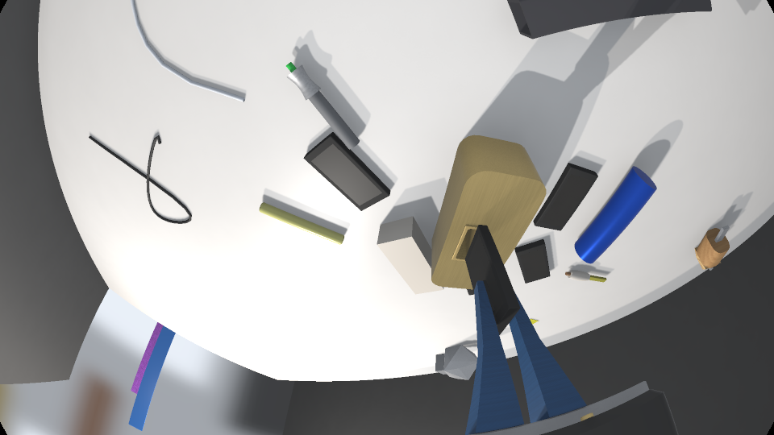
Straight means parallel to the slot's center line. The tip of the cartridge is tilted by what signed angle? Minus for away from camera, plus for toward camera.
-8°
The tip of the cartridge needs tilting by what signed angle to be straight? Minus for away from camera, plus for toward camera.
+8°
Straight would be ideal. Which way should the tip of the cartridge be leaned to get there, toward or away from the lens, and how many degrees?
Toward the lens, 8°
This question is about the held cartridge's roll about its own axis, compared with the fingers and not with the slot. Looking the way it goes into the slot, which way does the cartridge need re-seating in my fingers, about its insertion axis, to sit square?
Counterclockwise
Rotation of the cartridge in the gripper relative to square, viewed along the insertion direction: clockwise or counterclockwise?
Clockwise
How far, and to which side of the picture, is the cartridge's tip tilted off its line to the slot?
8° to the left
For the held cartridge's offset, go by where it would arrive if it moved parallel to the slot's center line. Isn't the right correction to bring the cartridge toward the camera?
No
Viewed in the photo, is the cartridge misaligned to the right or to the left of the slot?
Right
